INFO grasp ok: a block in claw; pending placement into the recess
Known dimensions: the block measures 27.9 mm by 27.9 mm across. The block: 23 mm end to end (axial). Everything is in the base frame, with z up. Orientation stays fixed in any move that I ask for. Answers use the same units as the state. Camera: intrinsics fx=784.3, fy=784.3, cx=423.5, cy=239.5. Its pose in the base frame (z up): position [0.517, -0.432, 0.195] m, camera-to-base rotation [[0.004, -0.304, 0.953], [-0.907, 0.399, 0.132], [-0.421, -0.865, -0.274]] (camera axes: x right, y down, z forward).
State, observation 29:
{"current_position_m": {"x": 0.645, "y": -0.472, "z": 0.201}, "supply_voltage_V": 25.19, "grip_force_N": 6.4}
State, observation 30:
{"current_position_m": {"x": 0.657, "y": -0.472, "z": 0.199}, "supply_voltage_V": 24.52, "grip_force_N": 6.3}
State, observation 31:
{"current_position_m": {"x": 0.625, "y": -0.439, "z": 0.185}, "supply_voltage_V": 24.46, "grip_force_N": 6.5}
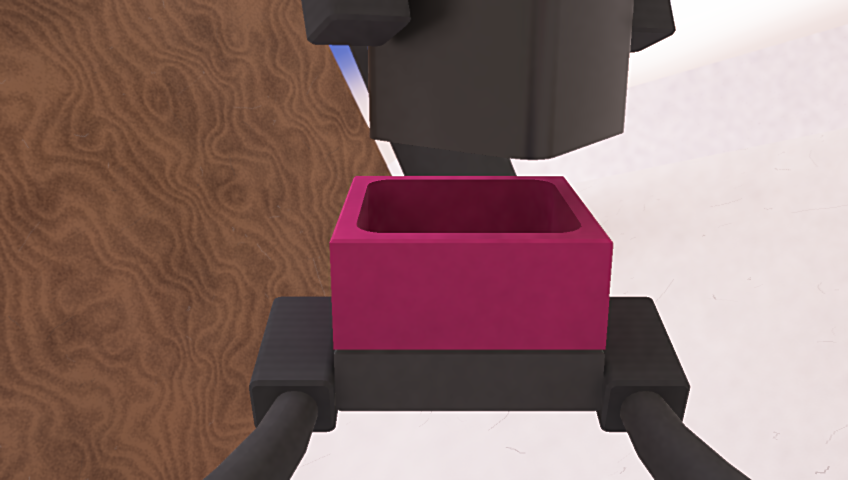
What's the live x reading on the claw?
0.625
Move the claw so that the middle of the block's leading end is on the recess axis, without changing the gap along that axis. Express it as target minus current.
{"x": -0.002, "y": 0.004, "z": 0.002}
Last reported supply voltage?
24.46 V
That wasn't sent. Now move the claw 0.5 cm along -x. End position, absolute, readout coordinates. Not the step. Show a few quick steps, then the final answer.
Now at {"x": 0.625, "y": -0.439, "z": 0.185}
Move by {"x": -0.005, "y": 0.000, "z": 0.000}
x: 0.625 - 0.005 = 0.620
y: -0.439 + 0.000 = -0.439
z: 0.185 + 0.000 = 0.185
Answer: {"x": 0.620, "y": -0.439, "z": 0.185}
